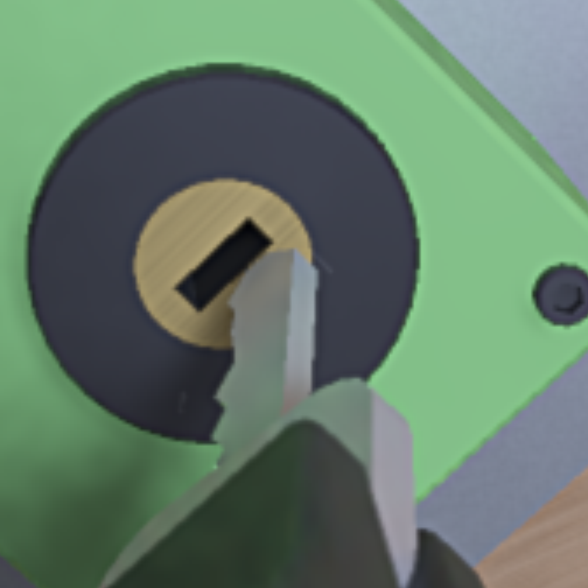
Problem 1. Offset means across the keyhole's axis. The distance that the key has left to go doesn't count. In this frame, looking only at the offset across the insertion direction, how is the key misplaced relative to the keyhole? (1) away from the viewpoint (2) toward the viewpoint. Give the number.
1
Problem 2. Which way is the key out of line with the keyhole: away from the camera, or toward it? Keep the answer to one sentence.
It is out of line away from the camera.
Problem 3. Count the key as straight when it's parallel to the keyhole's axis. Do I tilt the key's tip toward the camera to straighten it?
No.
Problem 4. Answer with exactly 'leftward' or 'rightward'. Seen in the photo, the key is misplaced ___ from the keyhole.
rightward
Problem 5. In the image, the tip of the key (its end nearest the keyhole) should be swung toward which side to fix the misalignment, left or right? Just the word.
left
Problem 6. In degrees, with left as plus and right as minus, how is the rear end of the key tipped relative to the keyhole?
+10°
